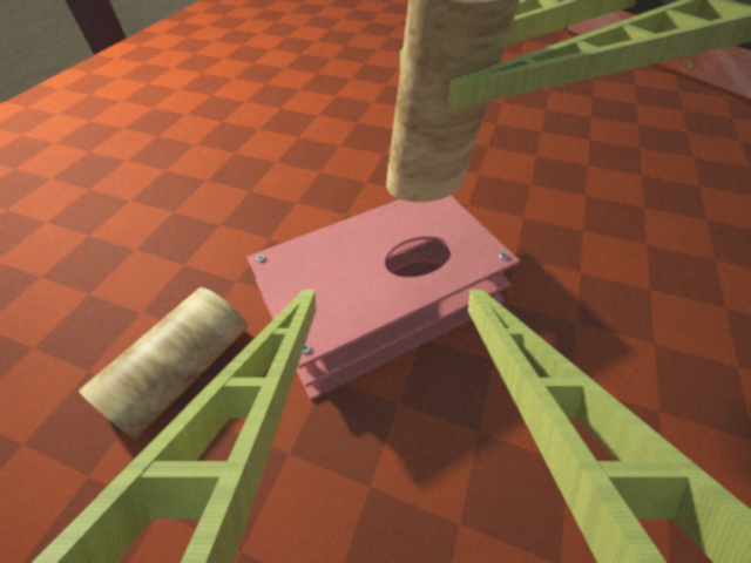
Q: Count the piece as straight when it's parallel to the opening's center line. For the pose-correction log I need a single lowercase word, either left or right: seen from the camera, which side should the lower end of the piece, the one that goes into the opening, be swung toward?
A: right
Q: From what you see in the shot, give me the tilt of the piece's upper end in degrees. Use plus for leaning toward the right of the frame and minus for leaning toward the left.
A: 5.3°
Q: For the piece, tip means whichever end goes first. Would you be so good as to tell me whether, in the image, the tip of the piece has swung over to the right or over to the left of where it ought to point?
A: It has swung 5.3° over to the left.
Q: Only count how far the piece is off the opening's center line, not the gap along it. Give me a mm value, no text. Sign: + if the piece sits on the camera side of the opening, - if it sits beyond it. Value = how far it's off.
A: -1.3
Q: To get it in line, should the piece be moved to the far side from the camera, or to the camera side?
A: To the camera side, 1.3 mm.
